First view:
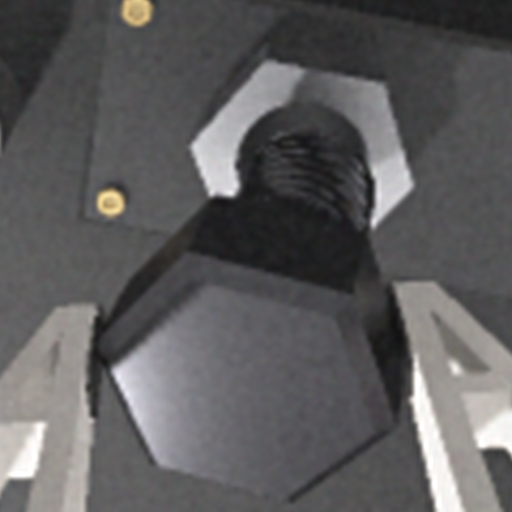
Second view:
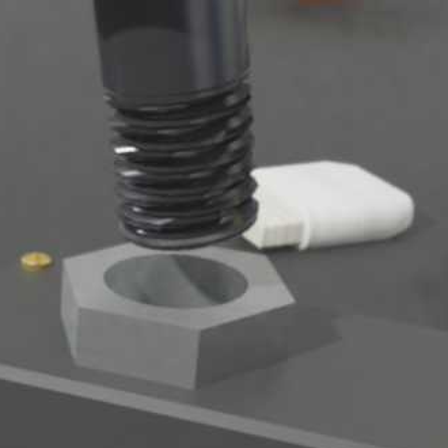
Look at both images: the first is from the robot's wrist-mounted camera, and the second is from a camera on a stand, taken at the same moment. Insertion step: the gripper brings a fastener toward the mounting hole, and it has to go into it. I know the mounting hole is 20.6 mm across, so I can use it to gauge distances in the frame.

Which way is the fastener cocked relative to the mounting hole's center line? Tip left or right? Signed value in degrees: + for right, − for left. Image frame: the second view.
9

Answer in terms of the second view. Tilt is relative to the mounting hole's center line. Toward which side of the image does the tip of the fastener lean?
Right
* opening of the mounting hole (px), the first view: (302, 166)
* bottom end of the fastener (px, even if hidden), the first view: (310, 188)
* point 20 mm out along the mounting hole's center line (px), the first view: (302, 224)
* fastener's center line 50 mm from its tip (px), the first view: (242, 389)
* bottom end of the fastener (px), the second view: (188, 225)
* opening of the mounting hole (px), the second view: (175, 280)
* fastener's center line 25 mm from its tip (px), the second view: (172, 45)
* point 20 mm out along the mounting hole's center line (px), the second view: (186, 142)
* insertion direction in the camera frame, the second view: [0.00, 0.86, 0.51]
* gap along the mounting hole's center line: 0.0082 m
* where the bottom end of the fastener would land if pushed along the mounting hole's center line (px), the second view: (184, 280)
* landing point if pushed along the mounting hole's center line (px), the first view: (310, 166)
